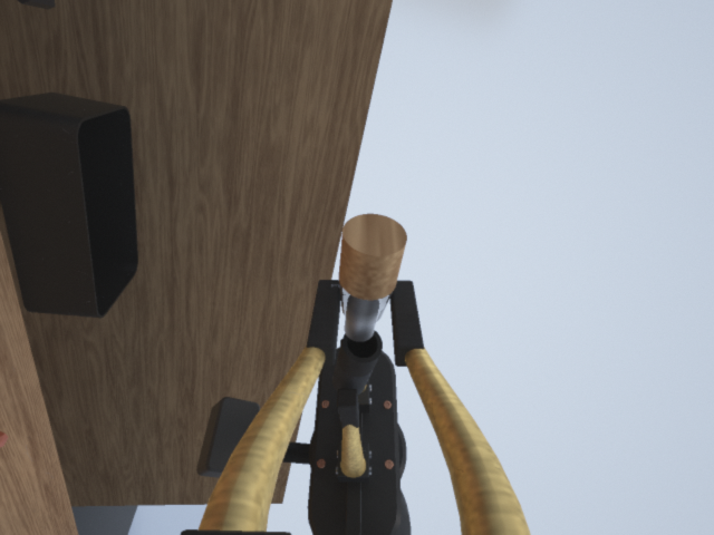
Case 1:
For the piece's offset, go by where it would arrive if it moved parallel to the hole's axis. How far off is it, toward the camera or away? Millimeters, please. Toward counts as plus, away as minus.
-3.2 mm
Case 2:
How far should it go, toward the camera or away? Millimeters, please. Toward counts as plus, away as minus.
+3.2 mm
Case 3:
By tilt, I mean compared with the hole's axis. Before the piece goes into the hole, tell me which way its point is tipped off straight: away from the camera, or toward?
Toward
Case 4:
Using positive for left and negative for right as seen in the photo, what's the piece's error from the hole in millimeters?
+2.8 mm
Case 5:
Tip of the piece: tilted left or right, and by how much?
Right by 5°
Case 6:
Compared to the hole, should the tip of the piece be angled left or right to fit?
Left.
